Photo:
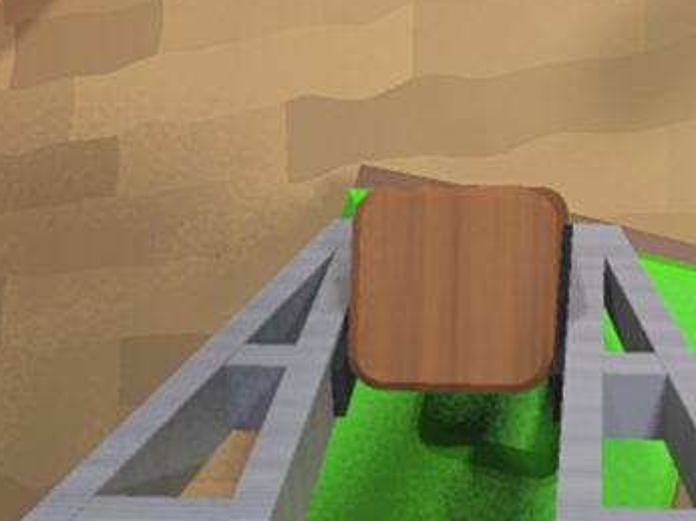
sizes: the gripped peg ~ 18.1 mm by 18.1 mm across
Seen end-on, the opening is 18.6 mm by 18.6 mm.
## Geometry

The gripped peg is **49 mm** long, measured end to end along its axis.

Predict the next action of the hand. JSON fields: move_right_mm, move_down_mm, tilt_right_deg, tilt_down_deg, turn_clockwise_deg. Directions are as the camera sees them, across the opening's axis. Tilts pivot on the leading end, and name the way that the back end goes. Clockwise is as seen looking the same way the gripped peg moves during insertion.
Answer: {"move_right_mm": 1.1, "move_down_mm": 16.4, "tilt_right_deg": 0, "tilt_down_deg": 0, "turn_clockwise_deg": 12}
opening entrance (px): (502, 394)
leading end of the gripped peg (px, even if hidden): (494, 259)
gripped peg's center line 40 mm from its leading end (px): (461, 282)
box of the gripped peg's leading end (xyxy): [426, 192, 561, 327]
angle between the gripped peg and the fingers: 26°
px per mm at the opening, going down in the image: 8.3
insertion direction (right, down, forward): [0.00, 0.06, 1.00]
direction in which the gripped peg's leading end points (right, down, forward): [0.00, 0.06, 1.00]
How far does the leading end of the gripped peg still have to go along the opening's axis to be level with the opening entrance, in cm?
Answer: Hard to tell when looking along the axis: roughly 0.00 to 1.10 cm. A side view would help.
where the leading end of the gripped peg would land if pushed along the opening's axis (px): (494, 259)
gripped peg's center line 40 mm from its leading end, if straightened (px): (461, 282)
